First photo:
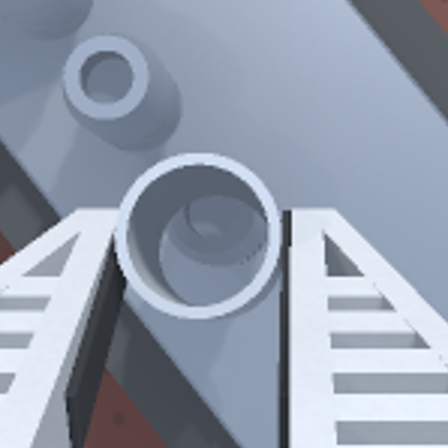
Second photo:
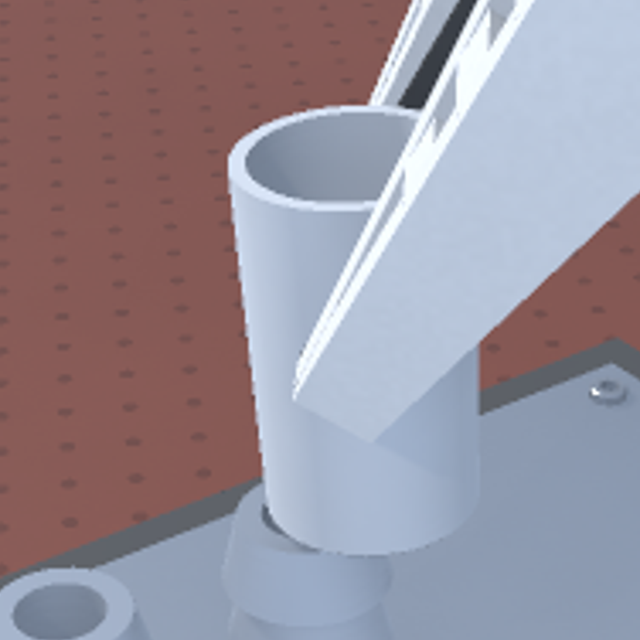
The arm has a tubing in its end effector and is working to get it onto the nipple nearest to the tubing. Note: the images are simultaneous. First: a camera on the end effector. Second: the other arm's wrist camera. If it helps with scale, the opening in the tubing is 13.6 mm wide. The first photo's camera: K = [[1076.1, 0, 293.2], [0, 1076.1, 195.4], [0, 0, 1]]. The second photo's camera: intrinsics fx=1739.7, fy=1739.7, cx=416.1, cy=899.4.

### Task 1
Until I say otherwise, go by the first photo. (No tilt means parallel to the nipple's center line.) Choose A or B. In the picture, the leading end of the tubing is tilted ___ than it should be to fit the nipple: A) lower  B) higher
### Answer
A

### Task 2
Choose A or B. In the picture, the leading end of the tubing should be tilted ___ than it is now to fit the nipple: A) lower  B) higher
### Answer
B

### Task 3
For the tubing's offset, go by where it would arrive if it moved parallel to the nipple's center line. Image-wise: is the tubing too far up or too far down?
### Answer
Too far down

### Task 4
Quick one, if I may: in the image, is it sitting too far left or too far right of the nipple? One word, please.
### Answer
right

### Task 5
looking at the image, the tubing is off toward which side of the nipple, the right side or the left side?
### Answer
the right side
